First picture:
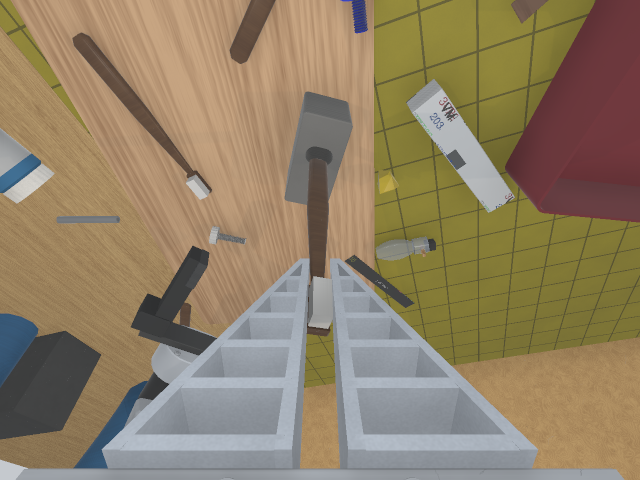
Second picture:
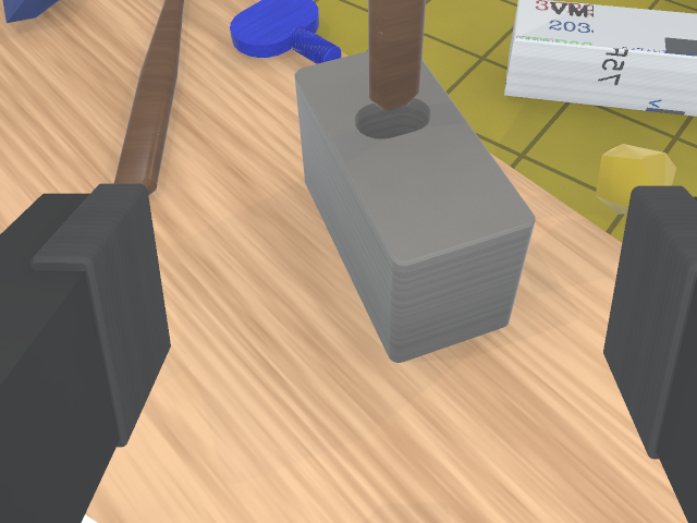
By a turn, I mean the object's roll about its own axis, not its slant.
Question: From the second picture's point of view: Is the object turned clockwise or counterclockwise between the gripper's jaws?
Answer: clockwise
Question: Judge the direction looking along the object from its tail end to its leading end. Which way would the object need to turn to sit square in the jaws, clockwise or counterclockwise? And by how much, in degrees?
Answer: counterclockwise, 14°
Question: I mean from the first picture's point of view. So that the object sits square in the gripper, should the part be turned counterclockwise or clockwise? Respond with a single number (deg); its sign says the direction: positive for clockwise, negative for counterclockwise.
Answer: -14
